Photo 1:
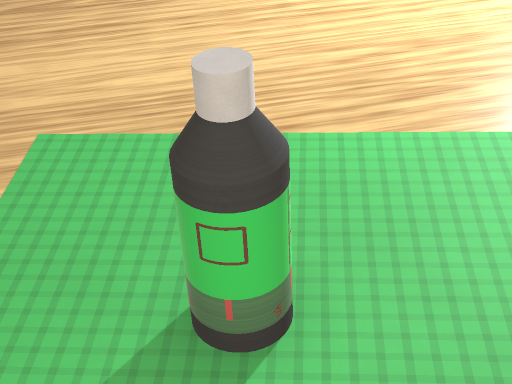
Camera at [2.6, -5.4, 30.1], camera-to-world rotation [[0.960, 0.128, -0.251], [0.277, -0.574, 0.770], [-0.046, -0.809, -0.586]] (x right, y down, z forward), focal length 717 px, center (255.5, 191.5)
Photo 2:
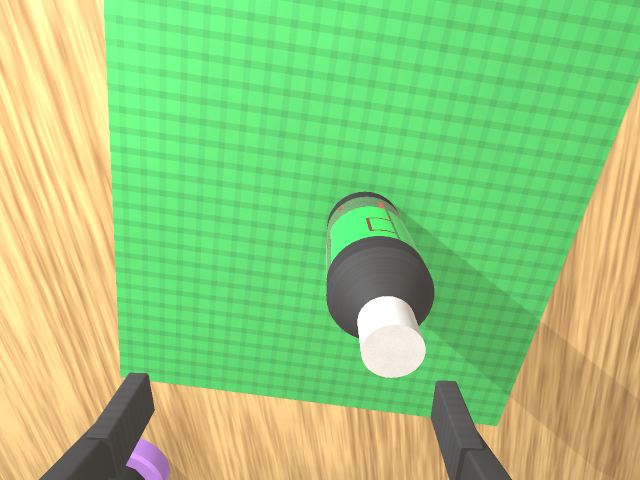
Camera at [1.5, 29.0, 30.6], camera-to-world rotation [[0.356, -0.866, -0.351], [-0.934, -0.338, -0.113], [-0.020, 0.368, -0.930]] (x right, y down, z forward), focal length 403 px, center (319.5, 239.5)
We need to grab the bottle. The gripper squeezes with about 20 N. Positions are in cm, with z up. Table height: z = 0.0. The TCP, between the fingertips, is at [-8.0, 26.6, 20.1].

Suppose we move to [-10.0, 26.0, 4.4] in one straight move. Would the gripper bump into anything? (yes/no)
yes
